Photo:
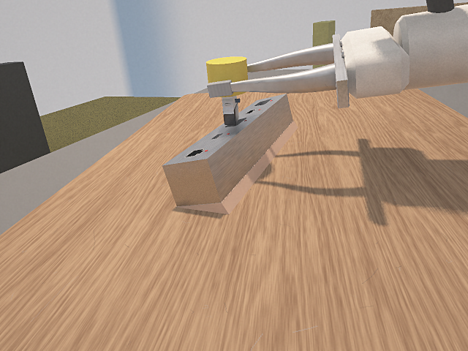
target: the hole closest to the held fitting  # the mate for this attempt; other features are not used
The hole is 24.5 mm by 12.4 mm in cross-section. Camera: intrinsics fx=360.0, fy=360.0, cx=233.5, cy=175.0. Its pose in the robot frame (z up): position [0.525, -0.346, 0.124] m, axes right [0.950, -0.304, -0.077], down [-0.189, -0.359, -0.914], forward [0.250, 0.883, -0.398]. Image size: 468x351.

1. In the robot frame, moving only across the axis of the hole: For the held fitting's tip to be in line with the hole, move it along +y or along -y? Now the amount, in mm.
Unclear from this view: probably between 1.0 mm -y and 11.0 mm +y. I'd look again from closer, or from another side.
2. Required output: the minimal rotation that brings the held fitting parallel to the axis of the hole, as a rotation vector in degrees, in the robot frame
[-8, -9, 0]
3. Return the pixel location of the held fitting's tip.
[231, 121]
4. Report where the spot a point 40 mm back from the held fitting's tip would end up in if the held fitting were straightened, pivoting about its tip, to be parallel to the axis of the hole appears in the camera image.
[216, 70]
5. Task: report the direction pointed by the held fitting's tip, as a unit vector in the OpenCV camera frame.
[0.08, 0.91, 0.41]
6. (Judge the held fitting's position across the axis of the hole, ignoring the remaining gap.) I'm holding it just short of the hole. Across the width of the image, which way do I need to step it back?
To the right.
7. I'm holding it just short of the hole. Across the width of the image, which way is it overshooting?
To the left.
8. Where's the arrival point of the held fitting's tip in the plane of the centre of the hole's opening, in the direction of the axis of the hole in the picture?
[232, 125]
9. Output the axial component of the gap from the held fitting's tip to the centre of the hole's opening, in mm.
3.1 mm
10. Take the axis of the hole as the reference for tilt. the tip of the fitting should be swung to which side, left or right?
right
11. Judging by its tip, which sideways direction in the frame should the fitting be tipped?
Right
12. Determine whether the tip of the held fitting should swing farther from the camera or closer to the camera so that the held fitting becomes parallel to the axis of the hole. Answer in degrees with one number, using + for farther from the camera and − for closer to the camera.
-6
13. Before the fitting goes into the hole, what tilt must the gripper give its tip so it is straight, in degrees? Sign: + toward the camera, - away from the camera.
+6°
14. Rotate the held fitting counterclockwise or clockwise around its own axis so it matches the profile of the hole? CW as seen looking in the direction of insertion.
Clockwise
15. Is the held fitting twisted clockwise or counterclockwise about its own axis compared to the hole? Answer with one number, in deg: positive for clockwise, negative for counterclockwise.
-15
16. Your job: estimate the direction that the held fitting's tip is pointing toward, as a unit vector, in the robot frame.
[0.00, 0.01, -1.00]
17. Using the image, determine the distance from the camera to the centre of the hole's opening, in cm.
29.3 cm
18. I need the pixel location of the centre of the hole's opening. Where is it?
[235, 122]
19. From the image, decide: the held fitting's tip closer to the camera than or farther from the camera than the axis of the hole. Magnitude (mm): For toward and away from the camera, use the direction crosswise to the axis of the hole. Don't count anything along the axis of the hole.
Can't tell exactly from this view: probably between 22.0 mm closer and 3.0 mm closer. A closer look or another angle would help.
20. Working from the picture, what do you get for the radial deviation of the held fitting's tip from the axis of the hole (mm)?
9.1 mm
